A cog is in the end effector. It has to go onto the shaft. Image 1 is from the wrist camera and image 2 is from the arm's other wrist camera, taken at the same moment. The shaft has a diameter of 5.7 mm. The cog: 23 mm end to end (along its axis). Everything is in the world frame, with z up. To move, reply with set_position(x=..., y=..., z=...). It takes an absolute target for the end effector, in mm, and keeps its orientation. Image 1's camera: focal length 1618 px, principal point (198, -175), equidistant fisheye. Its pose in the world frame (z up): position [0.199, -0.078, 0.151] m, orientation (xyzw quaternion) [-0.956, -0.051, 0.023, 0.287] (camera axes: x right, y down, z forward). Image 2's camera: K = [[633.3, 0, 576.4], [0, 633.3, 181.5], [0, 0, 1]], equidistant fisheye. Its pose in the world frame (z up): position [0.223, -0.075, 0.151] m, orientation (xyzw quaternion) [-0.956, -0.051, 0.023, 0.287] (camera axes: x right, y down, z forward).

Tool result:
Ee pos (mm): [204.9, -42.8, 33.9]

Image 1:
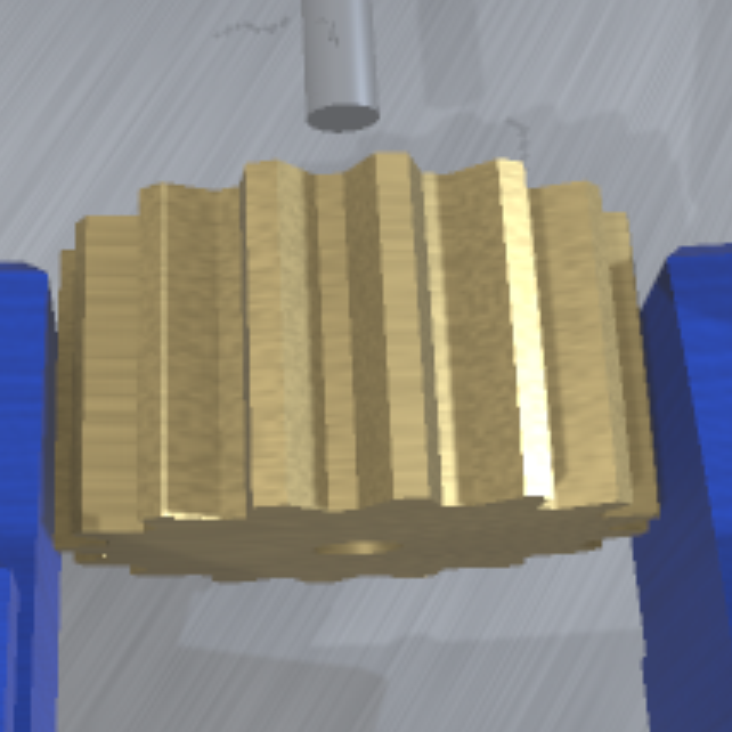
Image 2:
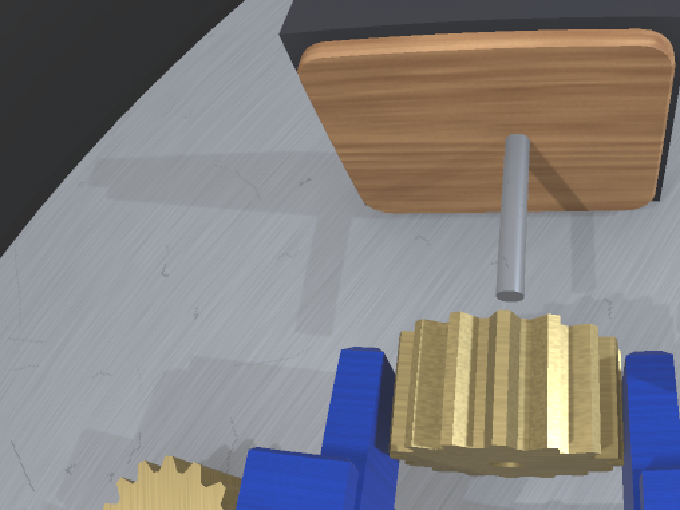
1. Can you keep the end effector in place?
set_position(x=204.9, y=-42.8, z=33.9)

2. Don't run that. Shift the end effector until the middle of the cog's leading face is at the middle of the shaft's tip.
set_position(x=203.8, y=-32.4, z=36.9)
